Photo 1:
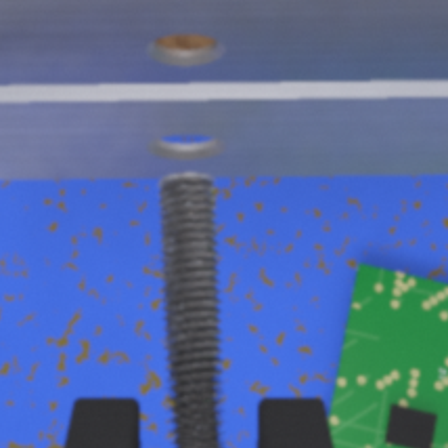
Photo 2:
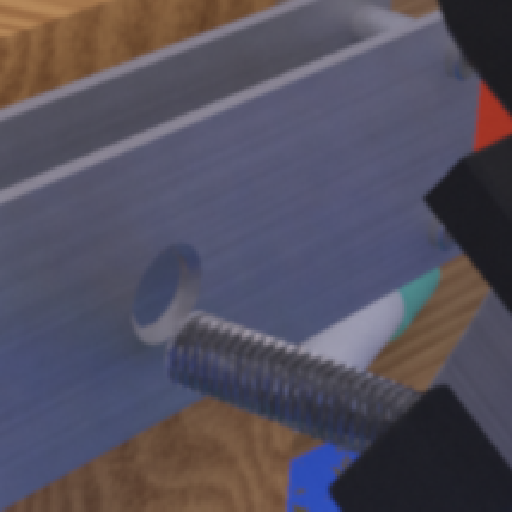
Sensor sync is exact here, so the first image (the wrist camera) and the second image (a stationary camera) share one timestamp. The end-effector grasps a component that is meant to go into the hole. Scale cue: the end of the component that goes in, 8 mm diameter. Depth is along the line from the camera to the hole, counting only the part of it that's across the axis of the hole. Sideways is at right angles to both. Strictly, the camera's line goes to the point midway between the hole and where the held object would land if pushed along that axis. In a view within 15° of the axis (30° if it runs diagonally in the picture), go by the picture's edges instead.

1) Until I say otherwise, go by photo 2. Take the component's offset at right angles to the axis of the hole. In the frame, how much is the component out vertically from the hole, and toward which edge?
4.2 mm, toward the bottom edge

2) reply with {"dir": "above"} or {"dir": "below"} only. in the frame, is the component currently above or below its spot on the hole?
{"dir": "below"}

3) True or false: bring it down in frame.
False

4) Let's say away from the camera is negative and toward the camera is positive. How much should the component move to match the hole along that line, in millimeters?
+2.6 mm

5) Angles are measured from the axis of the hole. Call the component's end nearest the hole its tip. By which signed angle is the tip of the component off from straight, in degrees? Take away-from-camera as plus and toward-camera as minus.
-2°

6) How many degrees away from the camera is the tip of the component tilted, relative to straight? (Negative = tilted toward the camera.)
-2°

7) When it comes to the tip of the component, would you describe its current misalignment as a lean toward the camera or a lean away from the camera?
Toward
